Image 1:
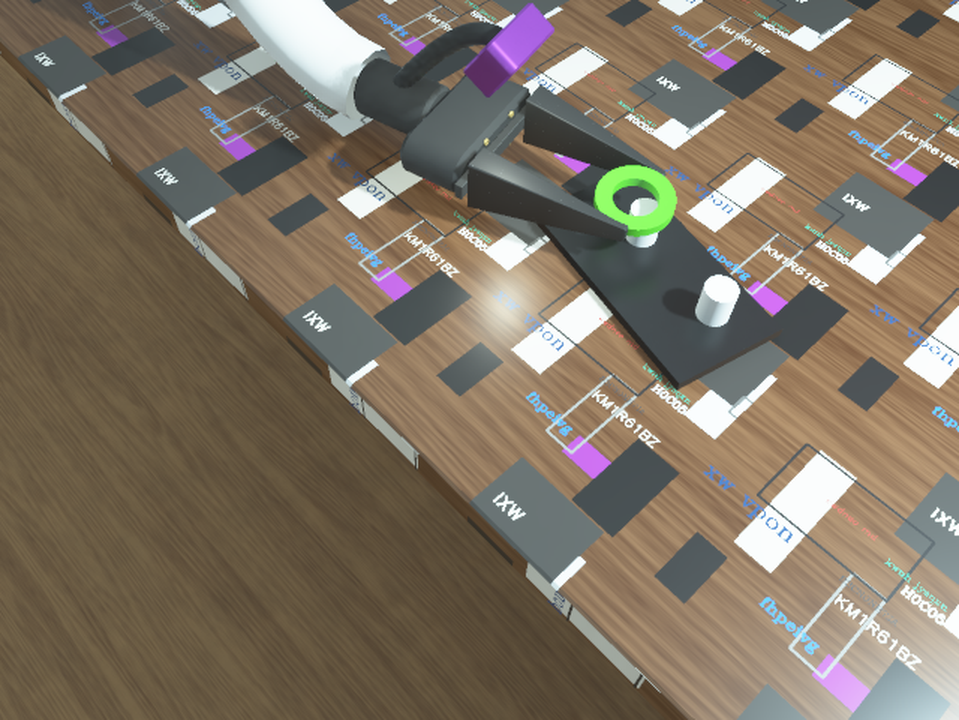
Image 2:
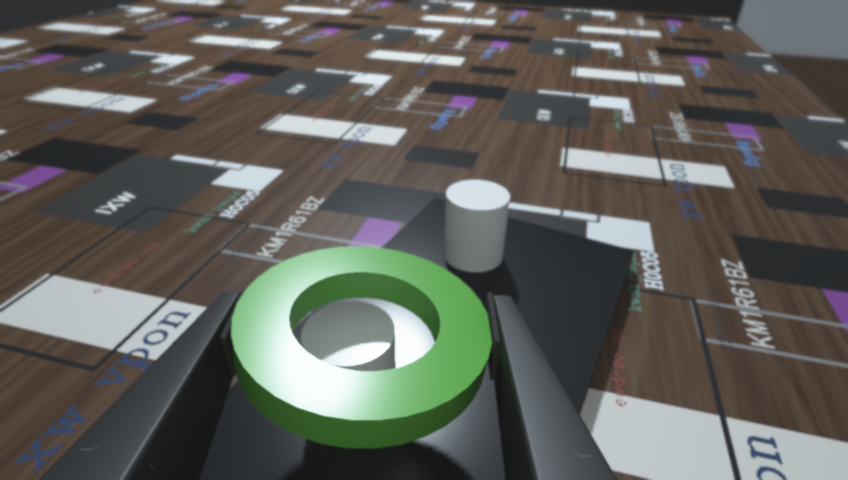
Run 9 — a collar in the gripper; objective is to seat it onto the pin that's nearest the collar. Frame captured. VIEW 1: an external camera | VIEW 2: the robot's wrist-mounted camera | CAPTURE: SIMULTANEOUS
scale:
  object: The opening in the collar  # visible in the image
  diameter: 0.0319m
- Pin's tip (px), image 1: (647, 209)
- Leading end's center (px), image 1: (634, 204)
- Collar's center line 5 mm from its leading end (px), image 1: (635, 199)
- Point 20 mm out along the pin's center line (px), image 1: (652, 188)
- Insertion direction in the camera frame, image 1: [-0.03, 0.56, 0.83]
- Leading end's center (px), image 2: (363, 343)
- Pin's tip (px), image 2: (348, 331)
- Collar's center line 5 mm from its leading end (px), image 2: (365, 325)
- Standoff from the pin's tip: 4.5 mm
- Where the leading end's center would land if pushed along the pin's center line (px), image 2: (364, 357)
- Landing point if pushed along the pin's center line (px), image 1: (632, 209)
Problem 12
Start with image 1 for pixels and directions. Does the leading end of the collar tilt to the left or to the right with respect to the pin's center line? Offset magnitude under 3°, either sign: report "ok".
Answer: ok
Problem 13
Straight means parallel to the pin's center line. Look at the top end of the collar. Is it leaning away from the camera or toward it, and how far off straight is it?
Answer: Toward the camera, 6 degrees
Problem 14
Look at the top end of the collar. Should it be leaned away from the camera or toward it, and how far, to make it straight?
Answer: Away from the camera, 6 degrees
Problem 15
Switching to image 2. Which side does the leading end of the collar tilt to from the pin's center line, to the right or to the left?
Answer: Left
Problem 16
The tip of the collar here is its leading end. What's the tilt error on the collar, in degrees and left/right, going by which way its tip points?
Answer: 6° left
